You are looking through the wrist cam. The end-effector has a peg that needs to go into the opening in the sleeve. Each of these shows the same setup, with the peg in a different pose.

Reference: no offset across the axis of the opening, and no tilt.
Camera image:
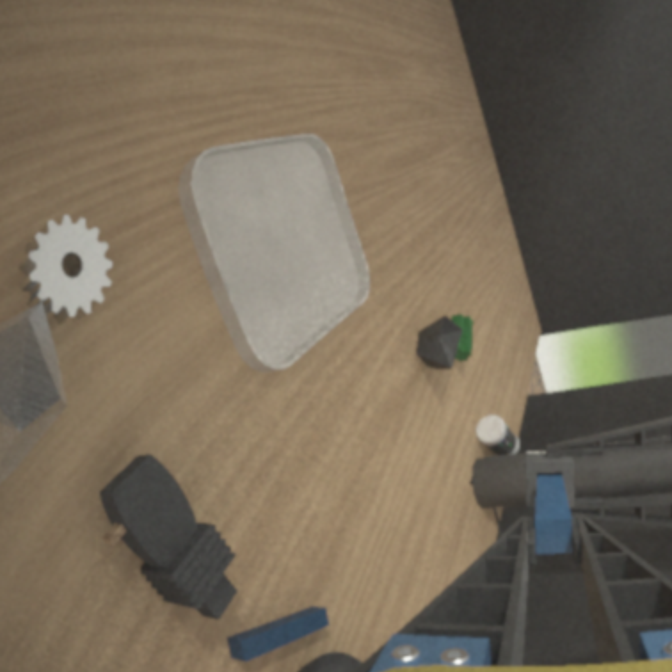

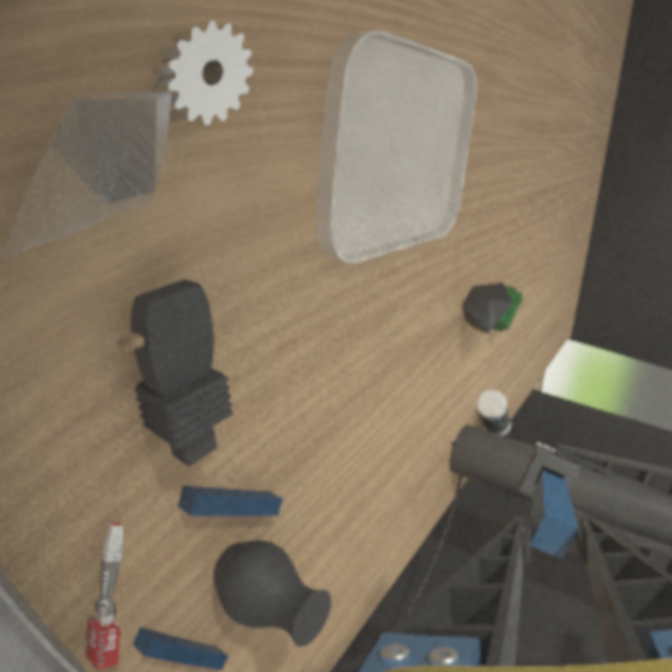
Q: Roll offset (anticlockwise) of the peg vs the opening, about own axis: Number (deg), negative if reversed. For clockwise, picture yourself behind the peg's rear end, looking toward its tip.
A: 0
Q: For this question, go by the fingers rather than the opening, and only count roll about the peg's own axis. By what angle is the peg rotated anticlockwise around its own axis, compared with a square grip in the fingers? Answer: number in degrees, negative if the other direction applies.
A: -25
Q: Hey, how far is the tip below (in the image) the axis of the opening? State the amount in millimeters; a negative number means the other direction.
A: 0
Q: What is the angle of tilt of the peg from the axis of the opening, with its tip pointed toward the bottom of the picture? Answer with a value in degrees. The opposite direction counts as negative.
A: 0
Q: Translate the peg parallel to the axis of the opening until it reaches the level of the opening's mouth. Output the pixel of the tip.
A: (548, 481)

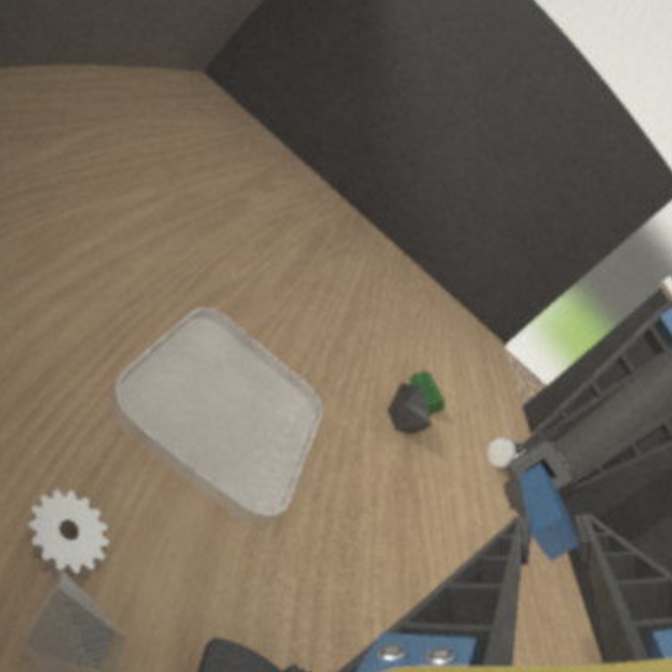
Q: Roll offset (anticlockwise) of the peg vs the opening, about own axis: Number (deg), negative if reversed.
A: 0
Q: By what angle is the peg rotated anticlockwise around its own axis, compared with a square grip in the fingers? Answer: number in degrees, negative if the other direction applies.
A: 31
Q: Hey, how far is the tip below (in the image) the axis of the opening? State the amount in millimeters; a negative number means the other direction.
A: -1
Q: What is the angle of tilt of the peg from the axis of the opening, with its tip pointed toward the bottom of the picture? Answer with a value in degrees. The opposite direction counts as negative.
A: -4
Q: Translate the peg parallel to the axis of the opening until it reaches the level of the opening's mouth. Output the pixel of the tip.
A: (536, 471)

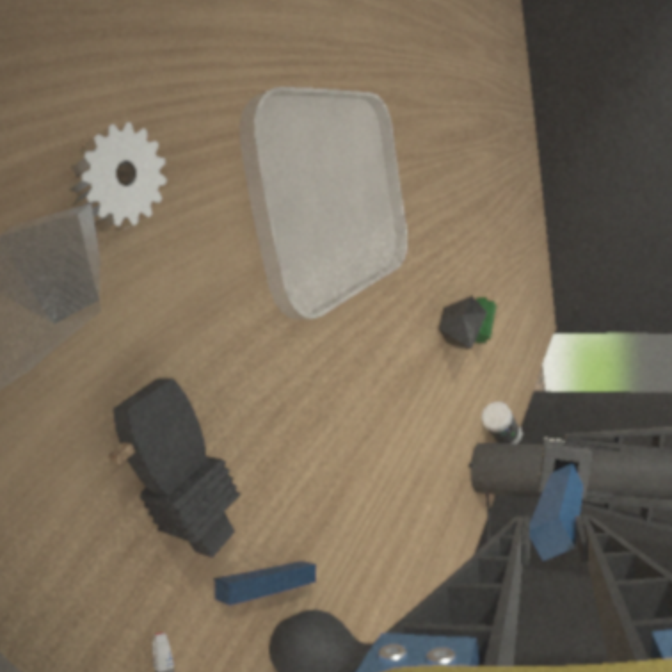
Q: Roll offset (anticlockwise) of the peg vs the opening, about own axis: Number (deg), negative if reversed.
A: 35
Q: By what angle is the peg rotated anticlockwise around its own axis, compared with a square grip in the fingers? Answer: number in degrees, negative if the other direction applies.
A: 26
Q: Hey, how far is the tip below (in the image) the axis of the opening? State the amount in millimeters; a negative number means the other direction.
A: 2
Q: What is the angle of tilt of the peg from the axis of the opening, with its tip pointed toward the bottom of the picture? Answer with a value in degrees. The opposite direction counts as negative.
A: -4
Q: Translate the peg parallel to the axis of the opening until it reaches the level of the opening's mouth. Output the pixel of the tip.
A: (565, 475)

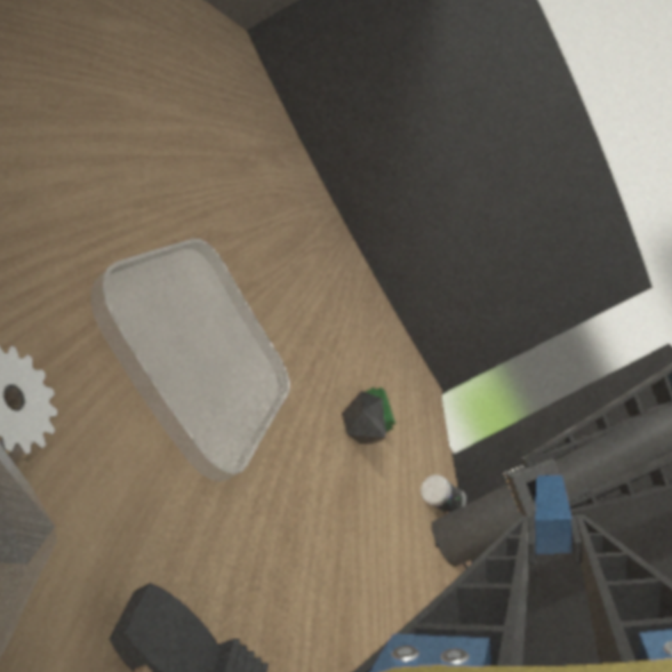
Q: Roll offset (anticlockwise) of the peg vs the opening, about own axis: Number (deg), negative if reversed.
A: -18
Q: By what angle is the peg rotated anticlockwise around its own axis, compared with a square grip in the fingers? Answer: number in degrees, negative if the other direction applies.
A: 0
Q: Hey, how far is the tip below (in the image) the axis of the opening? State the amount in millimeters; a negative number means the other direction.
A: -2
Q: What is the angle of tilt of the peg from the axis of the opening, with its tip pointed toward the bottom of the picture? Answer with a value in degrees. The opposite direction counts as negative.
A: -8
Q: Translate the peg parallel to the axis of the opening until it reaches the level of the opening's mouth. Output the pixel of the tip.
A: (544, 485)

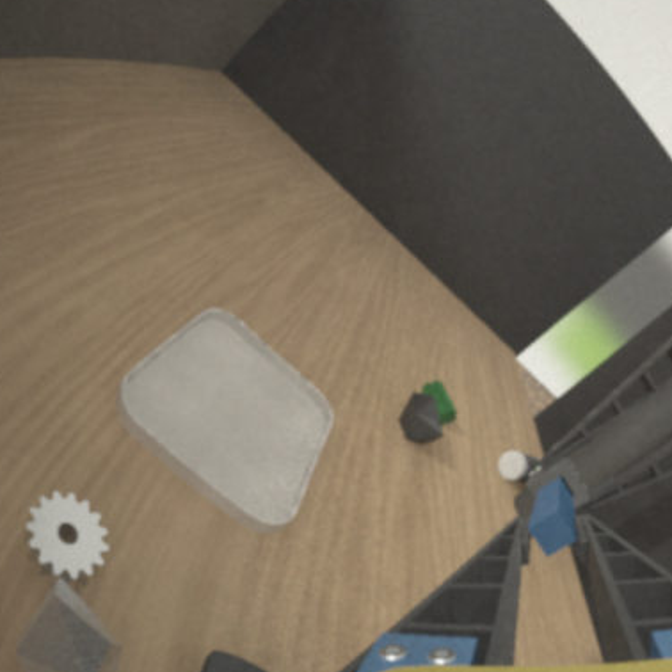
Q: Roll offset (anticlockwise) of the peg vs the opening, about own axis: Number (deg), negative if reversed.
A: 0
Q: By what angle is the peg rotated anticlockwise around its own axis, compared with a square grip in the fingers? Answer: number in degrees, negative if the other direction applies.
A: 31
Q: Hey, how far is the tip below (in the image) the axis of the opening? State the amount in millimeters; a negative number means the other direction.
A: -2
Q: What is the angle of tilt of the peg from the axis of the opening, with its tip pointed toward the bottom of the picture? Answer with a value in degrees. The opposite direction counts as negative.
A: 2
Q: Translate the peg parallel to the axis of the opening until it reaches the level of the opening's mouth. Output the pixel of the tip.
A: (555, 489)
